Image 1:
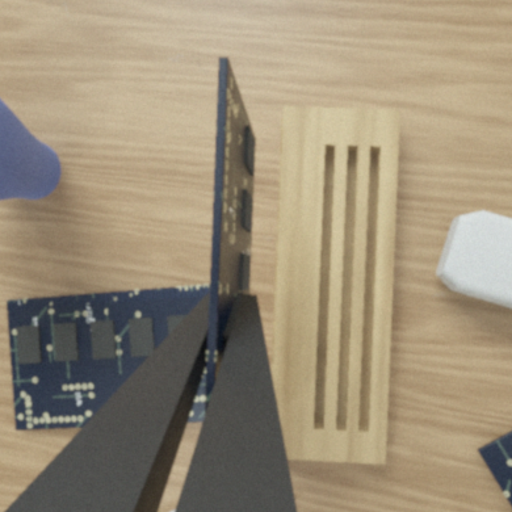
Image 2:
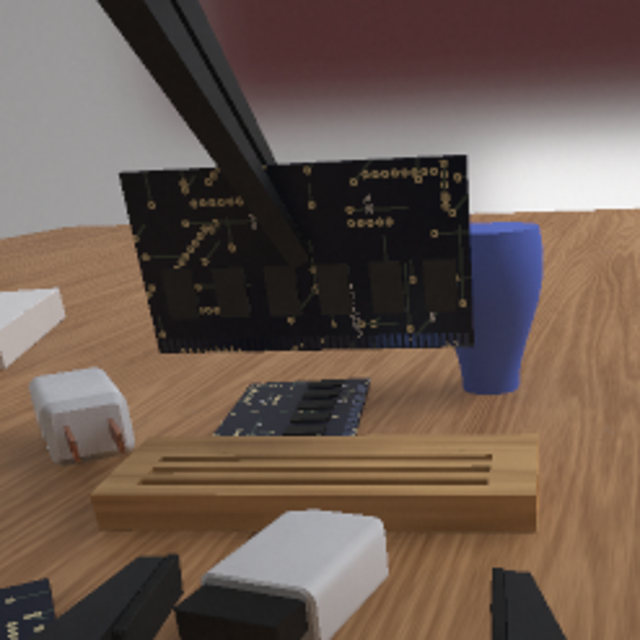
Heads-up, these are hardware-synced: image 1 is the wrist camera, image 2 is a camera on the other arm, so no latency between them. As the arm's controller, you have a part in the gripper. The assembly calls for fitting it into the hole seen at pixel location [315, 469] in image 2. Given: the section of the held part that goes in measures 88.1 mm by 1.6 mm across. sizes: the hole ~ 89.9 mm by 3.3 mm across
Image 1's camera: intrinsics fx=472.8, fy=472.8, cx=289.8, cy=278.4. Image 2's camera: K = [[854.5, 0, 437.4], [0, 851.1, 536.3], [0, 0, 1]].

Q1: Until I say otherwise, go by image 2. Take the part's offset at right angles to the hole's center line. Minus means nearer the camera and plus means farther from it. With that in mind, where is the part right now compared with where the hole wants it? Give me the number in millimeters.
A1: +29 mm
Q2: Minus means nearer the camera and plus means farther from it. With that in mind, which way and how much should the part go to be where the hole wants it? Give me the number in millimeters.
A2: -29 mm
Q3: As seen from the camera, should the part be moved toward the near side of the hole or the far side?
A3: near
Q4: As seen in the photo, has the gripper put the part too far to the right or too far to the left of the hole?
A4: It has put it too far to the right.
